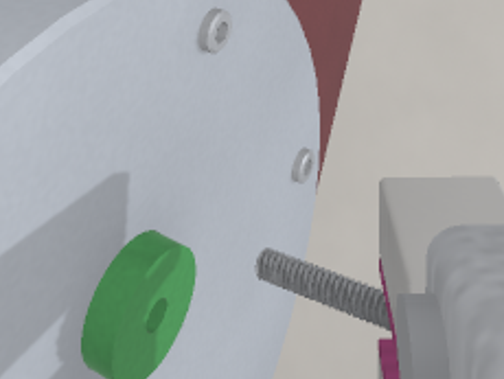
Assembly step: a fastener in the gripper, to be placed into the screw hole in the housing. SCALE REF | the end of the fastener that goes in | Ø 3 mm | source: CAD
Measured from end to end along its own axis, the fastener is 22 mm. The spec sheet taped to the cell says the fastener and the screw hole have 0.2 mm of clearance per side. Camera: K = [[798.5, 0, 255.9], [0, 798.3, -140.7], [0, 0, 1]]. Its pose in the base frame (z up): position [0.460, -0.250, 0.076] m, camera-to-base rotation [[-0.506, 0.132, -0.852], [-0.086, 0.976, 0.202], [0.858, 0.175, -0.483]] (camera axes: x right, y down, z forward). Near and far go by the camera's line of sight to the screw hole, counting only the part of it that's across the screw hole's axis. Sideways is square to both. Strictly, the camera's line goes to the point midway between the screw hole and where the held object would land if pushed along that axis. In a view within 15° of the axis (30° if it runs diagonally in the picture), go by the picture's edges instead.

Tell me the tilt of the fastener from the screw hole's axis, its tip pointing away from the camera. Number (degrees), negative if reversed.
10

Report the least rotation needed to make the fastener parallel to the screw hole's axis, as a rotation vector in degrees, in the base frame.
[-9, -5, 0]

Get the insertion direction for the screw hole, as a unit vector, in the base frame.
[0.00, 0.00, -1.00]

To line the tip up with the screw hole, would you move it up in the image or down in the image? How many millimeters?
down, 8.5 mm

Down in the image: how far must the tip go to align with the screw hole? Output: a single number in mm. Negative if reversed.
8.5

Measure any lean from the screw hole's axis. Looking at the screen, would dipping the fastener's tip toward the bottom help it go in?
No

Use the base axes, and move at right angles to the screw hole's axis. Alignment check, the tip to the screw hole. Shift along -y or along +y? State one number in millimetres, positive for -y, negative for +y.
-7.4

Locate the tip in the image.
(263, 263)

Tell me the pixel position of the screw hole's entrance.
(156, 315)

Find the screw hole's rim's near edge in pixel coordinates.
(150, 312)

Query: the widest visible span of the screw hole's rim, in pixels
39 px

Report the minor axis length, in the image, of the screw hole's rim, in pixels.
15 px

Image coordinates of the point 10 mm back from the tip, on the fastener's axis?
(352, 297)

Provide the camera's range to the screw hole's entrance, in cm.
9.4 cm

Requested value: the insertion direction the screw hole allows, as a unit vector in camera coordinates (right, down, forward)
[-0.86, -0.17, 0.48]

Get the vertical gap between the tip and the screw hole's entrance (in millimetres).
9.0 mm

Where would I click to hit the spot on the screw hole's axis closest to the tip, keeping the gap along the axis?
(232, 357)

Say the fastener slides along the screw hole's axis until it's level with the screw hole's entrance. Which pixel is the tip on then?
(188, 226)
